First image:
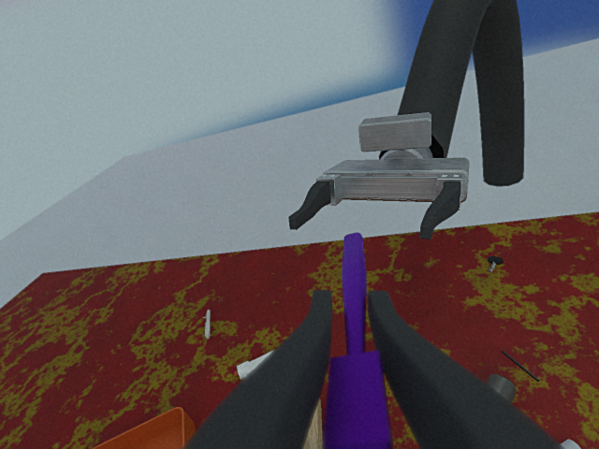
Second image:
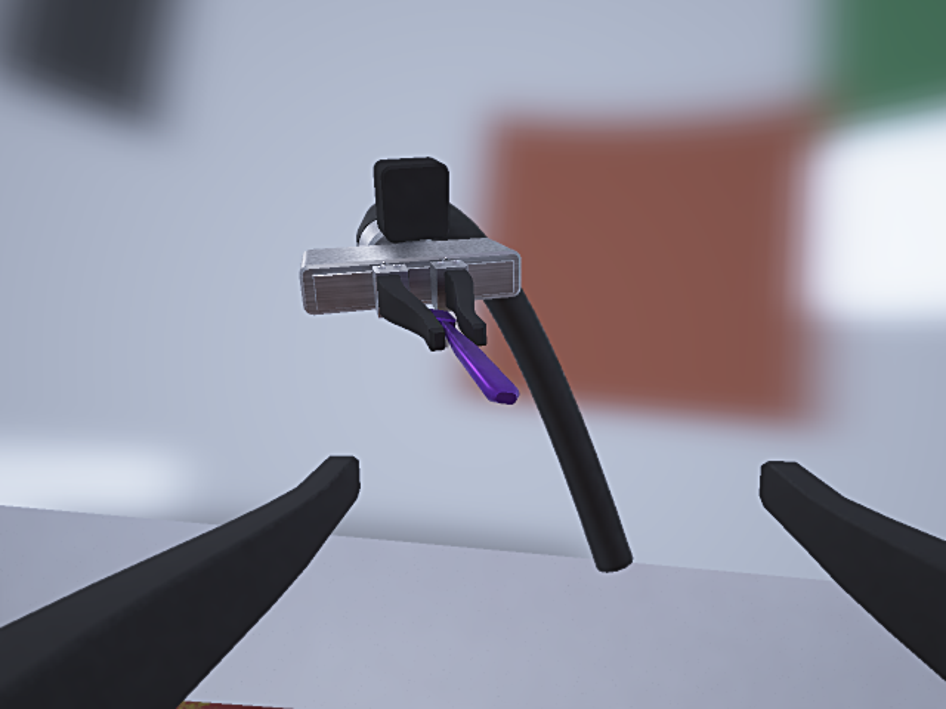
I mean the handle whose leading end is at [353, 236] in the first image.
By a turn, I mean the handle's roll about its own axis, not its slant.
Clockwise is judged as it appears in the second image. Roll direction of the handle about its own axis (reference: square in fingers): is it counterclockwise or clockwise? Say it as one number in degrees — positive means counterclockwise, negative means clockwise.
-14
